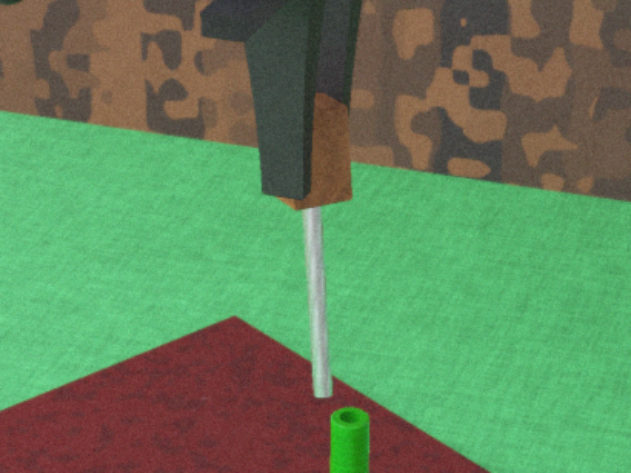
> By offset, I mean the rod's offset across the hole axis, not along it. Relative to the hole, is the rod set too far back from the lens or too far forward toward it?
Too far back from the lens, 3.1 mm.
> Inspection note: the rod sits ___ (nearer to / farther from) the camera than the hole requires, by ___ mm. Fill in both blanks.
Farther from, 3.1 mm
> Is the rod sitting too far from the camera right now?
Yes
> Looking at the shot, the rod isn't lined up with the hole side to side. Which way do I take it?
Right
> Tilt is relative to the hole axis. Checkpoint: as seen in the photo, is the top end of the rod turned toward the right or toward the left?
left
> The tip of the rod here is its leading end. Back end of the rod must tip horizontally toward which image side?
Right
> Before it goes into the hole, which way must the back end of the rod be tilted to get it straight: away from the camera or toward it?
The back end must be tilted 8° toward the camera.
